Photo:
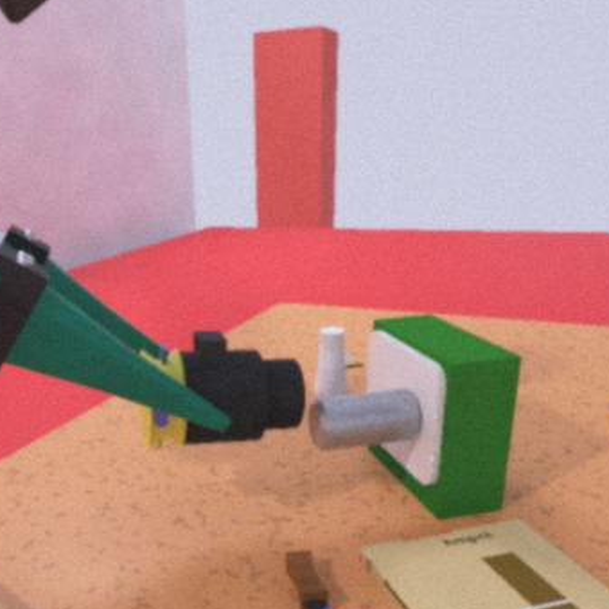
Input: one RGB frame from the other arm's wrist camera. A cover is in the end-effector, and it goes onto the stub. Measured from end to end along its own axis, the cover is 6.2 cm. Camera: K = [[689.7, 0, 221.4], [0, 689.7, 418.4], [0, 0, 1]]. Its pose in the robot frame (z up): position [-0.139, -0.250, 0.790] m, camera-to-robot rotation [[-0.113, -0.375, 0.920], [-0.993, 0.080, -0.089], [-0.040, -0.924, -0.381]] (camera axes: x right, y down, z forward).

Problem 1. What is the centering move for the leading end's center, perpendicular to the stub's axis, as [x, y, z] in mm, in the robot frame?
[-6.3, -0.6, -12.7]
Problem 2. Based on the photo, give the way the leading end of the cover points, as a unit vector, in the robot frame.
[0.10, -0.99, -0.07]
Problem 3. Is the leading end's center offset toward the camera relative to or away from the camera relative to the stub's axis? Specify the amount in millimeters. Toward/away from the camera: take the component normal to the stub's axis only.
Can't tell exactly from this view: probably between 4.0 mm toward and 7.0 mm away. A closer look or another angle would help.
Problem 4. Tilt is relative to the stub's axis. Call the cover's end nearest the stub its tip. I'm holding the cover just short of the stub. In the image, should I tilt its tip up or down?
Up
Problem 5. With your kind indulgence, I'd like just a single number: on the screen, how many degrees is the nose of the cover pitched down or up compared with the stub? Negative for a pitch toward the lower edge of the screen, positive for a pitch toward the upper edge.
-4°
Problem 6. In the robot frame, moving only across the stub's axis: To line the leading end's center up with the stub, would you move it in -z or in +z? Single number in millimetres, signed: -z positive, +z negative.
12.7
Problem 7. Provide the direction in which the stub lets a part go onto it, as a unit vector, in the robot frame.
[0.10, -0.99, 0.00]
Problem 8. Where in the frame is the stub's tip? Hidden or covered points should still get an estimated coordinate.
[315, 425]
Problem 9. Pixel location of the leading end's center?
[294, 393]
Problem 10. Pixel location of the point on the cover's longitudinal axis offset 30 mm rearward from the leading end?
[222, 396]
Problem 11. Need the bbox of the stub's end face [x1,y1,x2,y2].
[307, 403, 322, 447]
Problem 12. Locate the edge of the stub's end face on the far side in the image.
[308, 425]
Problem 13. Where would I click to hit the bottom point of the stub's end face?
[317, 447]
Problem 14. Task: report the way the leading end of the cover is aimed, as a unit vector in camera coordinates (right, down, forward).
[0.98, -0.05, 0.21]
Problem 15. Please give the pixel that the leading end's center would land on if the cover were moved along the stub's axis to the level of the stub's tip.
[310, 391]
